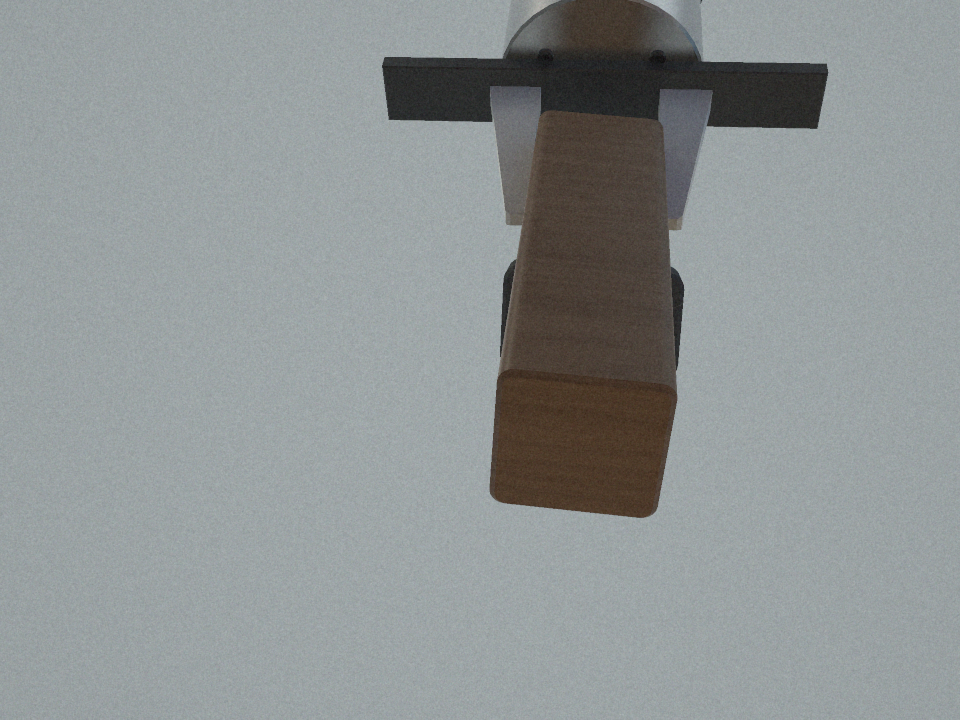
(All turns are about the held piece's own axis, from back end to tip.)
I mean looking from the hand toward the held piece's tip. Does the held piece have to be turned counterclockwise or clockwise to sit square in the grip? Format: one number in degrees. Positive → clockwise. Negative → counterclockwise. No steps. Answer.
+4

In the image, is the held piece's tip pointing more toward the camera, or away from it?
toward

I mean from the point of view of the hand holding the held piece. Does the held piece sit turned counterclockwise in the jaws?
yes
